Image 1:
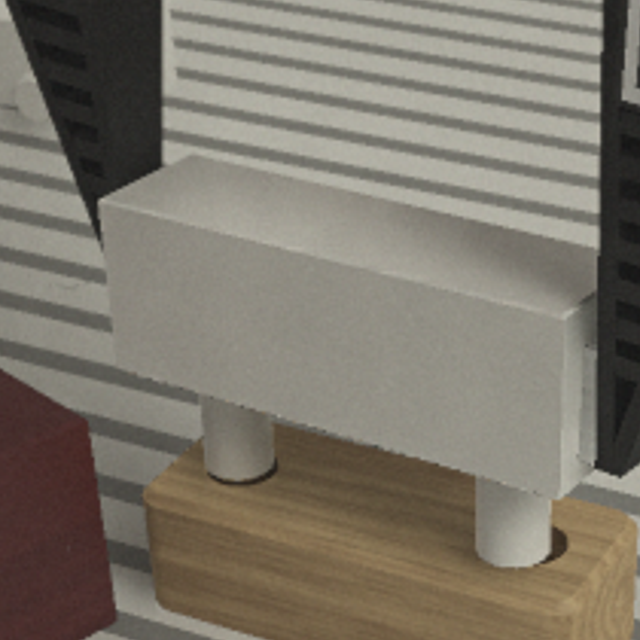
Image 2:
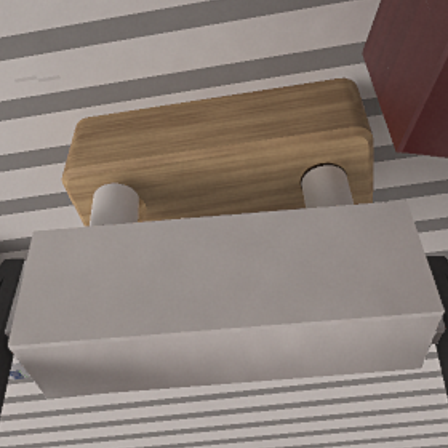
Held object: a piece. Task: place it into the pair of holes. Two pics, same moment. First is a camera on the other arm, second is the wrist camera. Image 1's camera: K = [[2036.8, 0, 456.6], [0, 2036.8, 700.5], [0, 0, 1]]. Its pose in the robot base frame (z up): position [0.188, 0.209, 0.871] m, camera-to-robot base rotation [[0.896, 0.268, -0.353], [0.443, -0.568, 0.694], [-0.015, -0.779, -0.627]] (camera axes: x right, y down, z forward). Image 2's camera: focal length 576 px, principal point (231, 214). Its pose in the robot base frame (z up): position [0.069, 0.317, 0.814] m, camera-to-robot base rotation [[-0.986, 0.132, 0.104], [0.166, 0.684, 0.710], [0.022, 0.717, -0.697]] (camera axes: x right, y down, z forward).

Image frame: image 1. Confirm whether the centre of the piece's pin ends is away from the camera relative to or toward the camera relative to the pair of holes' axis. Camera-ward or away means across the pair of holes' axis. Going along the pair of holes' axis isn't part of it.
toward
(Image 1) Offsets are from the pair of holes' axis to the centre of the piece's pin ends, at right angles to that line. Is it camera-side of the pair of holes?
Yes.
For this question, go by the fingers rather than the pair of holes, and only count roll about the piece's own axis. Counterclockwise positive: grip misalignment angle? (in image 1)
+4°
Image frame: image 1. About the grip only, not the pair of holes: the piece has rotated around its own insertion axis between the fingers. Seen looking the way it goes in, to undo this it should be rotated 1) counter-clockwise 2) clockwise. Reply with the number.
2
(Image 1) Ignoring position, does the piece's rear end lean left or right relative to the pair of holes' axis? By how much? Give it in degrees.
right, 1°
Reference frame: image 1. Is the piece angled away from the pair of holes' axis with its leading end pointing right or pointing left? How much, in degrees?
left, 1°
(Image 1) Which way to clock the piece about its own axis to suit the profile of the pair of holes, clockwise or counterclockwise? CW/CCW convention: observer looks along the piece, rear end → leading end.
counterclockwise
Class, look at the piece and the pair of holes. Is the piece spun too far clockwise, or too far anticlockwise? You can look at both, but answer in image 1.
clockwise
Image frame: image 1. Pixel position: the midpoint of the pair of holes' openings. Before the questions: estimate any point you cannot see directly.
(382, 503)
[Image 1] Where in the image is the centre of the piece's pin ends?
(371, 508)
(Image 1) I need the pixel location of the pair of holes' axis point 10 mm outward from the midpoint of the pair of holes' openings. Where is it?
(379, 435)
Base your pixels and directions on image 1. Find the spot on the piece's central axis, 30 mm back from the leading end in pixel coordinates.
(363, 282)
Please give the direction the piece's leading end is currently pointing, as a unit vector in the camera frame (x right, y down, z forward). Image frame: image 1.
[0.01, 0.82, 0.58]
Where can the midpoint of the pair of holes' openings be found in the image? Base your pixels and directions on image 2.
(221, 194)
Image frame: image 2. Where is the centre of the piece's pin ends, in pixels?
(219, 188)
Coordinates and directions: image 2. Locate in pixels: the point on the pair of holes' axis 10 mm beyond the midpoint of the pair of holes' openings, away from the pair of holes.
(222, 231)
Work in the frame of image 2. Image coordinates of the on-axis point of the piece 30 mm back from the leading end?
(227, 321)
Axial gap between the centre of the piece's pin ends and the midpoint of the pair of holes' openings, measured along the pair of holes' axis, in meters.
0.0009 m
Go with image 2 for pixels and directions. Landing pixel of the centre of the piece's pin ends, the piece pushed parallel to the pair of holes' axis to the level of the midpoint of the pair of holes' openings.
(219, 185)
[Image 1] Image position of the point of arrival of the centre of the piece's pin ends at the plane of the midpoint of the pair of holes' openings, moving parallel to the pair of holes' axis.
(372, 514)
